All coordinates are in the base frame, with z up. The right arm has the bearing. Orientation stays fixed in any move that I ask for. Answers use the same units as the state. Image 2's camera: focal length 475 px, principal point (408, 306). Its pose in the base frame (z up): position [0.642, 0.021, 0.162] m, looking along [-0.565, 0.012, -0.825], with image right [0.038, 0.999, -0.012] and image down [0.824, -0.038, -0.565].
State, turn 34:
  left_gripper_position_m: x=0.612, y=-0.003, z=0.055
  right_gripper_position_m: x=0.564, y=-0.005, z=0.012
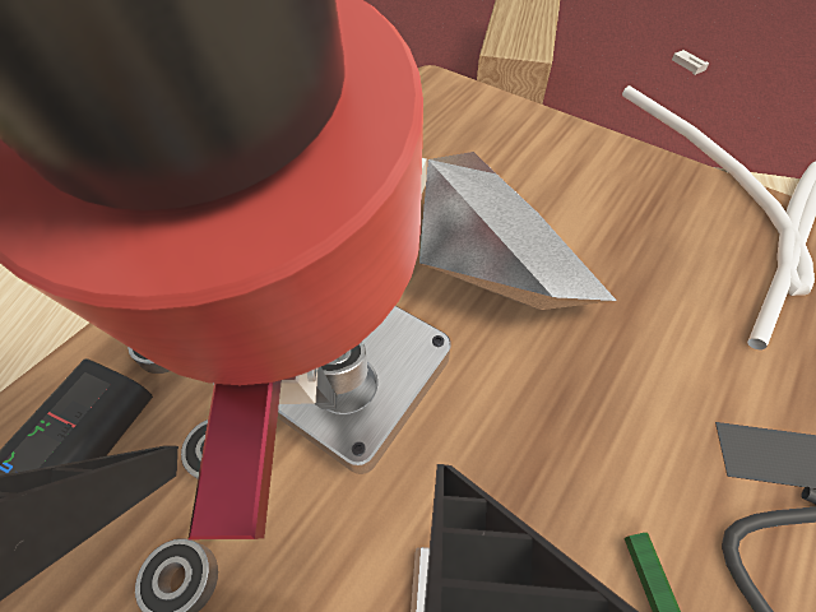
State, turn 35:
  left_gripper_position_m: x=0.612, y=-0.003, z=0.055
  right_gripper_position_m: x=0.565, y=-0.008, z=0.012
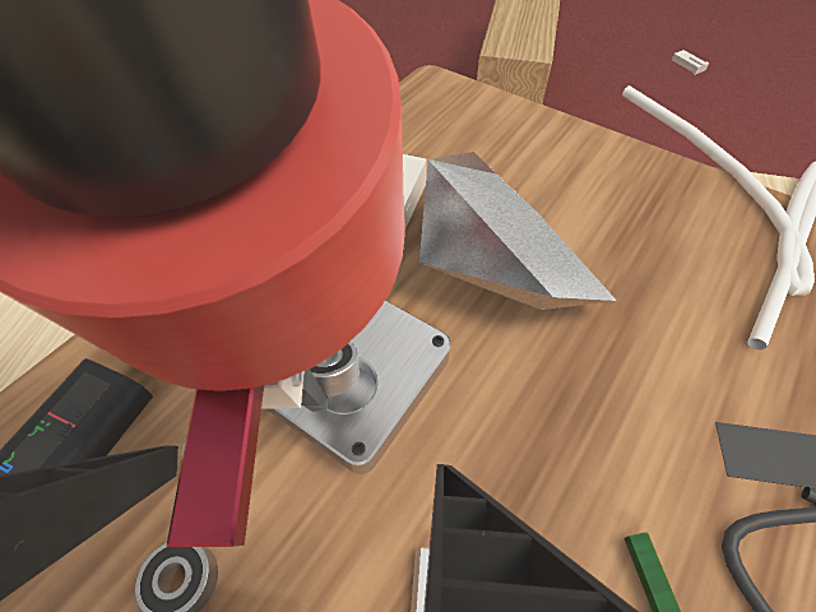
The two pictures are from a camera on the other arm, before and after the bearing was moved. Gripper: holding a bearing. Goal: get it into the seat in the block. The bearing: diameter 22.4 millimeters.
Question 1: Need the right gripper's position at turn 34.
x=0.564, y=-0.005, z=0.012
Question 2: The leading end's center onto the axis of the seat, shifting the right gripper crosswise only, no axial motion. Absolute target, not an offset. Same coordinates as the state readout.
x=0.563, y=-0.003, z=0.012
